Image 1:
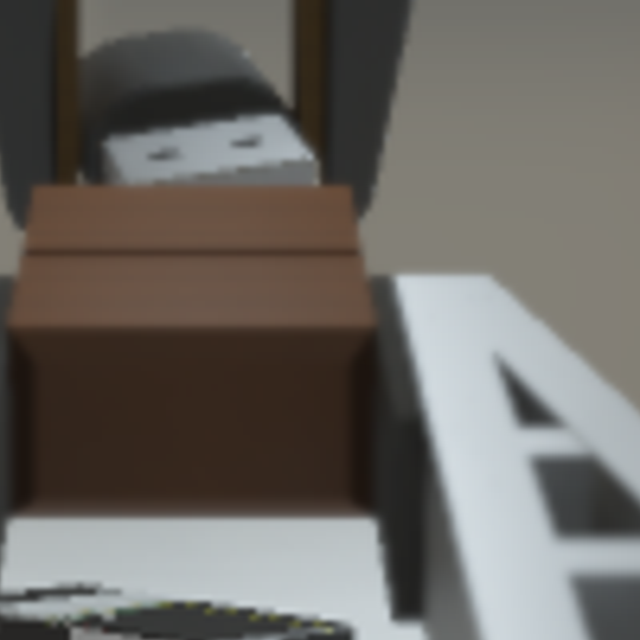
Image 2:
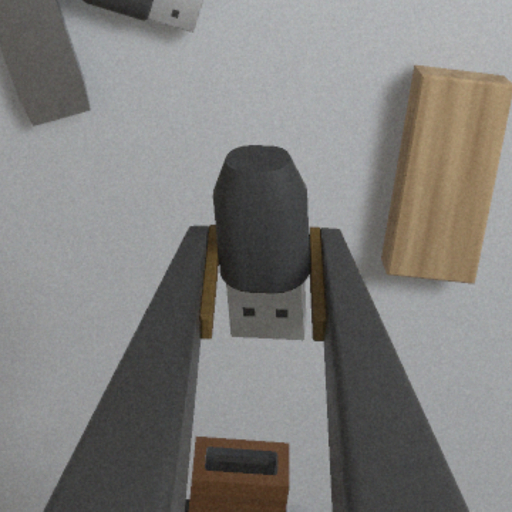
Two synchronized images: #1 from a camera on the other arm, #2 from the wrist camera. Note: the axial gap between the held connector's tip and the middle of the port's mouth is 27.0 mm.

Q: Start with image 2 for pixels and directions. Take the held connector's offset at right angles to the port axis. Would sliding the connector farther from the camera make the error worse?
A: Yes

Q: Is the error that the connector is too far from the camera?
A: Yes

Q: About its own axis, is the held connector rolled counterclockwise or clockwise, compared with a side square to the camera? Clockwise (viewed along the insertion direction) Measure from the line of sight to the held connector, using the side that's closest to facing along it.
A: Clockwise

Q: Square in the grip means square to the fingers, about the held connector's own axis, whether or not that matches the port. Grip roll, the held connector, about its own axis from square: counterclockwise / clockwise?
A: Clockwise

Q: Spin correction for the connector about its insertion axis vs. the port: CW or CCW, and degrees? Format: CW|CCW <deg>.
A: CCW 7

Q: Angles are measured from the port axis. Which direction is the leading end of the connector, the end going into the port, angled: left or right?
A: right

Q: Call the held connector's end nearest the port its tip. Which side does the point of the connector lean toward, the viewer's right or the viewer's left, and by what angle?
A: The viewer's right, 9°
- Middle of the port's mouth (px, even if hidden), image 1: (191, 269)
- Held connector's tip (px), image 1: (224, 206)
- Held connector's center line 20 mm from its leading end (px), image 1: (177, 130)
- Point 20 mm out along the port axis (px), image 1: (191, 178)
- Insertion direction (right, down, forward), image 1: [0.00, 0.17, -0.99]
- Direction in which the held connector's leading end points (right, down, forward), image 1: [0.15, 0.18, -0.97]
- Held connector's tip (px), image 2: (269, 329)
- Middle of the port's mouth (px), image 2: (241, 460)
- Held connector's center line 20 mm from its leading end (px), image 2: (262, 231)
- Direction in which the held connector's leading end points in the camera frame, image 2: [0.04, 0.88, 0.47]
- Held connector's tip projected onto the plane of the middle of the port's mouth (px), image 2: (253, 445)
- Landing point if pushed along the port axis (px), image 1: (229, 333)
